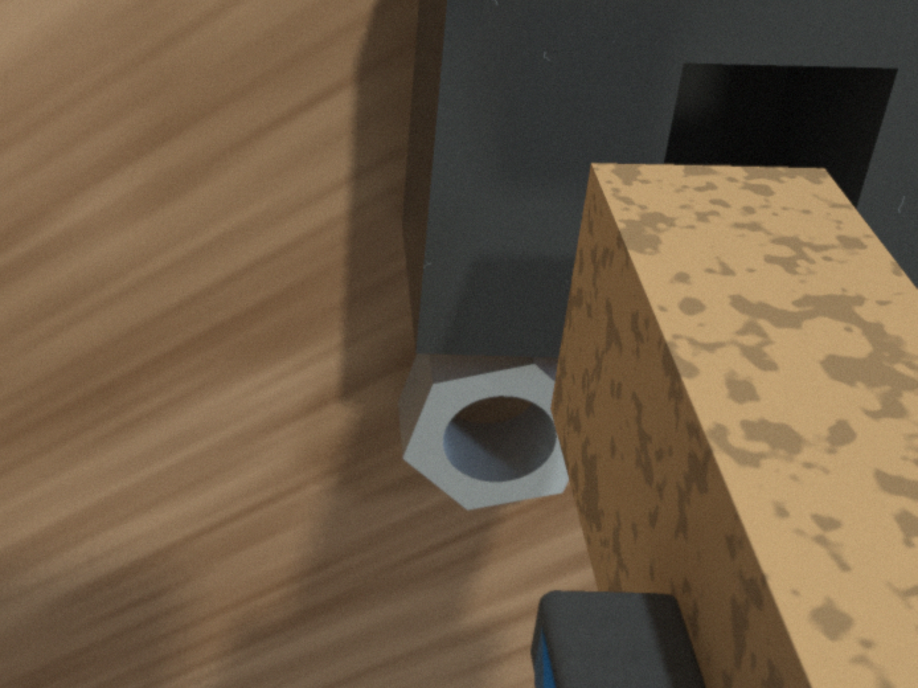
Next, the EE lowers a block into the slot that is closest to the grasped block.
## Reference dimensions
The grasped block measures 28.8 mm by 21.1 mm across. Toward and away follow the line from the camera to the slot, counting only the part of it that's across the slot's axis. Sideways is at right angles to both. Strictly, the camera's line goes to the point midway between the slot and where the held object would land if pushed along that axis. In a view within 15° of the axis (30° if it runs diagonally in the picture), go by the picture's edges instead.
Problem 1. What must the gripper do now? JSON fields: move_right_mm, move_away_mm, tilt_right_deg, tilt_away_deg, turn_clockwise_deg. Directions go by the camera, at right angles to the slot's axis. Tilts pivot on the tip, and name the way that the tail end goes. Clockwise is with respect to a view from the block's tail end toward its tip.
{"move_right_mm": 12.3, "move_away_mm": 9.1, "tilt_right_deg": 0, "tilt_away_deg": 0, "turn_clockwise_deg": 0}
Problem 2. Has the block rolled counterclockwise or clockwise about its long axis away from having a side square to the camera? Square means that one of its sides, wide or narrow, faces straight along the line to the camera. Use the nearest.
clockwise
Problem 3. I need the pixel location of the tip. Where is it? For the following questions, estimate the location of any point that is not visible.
(677, 294)
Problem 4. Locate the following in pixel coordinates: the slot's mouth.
(759, 189)
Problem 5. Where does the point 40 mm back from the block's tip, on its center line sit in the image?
(830, 625)
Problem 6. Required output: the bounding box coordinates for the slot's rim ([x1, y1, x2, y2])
[636, 62, 898, 302]
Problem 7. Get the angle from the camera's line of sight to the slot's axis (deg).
35 degrees
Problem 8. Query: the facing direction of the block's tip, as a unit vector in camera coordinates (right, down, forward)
[0.02, -0.51, 0.86]
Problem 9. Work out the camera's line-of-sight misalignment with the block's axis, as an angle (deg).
38 degrees
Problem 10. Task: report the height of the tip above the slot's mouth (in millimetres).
23 mm
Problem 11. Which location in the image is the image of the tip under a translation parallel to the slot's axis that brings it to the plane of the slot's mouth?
(626, 180)
